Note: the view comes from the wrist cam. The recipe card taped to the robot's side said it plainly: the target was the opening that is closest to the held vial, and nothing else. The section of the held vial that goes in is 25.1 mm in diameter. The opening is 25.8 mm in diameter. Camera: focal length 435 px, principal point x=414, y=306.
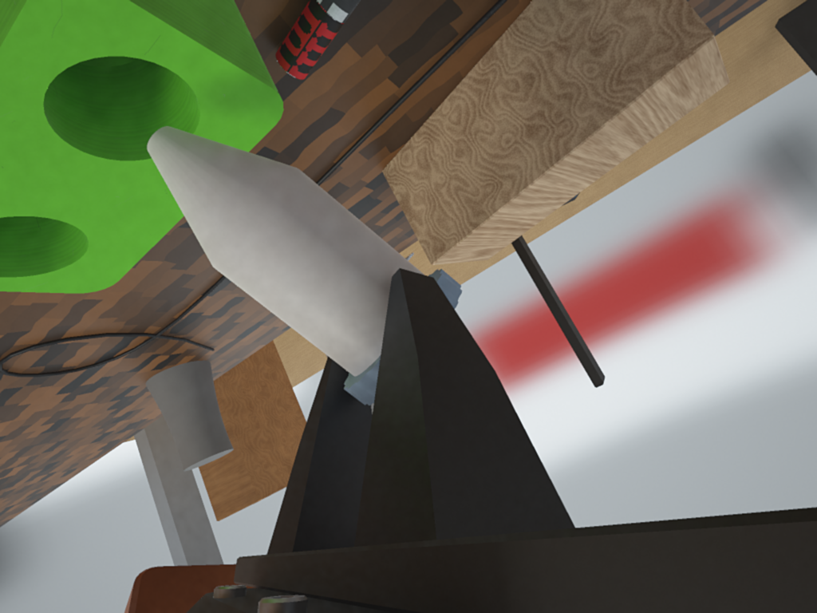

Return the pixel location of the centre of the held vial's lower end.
x=160, y=140

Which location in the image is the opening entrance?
x=129, y=114

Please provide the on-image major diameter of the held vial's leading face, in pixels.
33

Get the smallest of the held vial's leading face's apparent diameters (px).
18

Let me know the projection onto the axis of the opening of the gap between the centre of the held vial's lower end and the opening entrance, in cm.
0.89

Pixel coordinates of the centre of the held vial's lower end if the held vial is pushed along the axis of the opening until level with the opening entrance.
x=146, y=103

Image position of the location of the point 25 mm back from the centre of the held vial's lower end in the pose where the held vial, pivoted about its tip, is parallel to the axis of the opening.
x=204, y=252

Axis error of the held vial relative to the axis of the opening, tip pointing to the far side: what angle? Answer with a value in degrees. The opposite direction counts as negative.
-10

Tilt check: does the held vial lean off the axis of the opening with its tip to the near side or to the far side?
near side

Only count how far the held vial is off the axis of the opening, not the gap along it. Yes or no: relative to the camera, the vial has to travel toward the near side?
No

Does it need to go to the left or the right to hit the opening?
left

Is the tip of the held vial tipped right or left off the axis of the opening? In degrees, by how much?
30° left
